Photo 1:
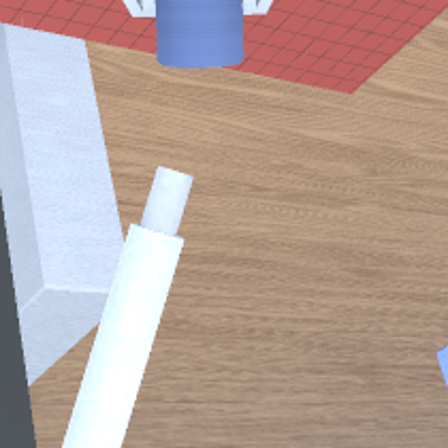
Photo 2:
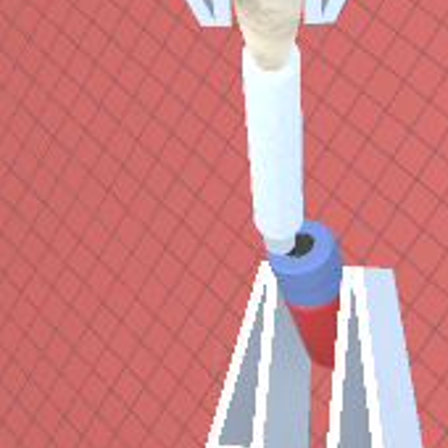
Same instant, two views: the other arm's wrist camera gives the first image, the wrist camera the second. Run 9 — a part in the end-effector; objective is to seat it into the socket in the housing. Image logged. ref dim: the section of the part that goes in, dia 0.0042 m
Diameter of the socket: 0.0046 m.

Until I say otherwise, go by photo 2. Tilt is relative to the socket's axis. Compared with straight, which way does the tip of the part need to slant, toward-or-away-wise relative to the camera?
Toward the camera
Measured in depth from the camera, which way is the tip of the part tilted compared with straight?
Away from the camera
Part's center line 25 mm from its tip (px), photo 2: [275, 151]
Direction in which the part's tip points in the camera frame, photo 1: [0.29, -0.96, 0.04]
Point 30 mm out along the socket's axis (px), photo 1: [207, 306]
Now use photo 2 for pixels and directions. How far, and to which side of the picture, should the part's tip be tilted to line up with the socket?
8.6° to the right
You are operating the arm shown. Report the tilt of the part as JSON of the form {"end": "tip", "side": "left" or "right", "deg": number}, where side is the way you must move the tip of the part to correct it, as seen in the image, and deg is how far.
{"end": "tip", "side": "right", "deg": 8.6}
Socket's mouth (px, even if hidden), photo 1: [200, 63]
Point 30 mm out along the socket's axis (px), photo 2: [238, 96]
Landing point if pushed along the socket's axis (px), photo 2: [301, 293]
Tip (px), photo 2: [279, 241]
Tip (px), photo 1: [175, 171]
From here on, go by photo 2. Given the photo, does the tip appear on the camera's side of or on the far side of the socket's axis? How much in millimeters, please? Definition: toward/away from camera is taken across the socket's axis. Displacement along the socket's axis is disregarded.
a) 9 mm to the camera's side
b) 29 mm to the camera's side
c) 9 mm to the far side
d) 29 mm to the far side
a
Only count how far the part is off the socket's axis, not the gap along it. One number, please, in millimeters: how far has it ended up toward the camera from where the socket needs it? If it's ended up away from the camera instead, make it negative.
+9 mm
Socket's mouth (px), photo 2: [298, 244]
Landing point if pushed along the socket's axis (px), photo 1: [172, 72]
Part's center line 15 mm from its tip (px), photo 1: [136, 298]
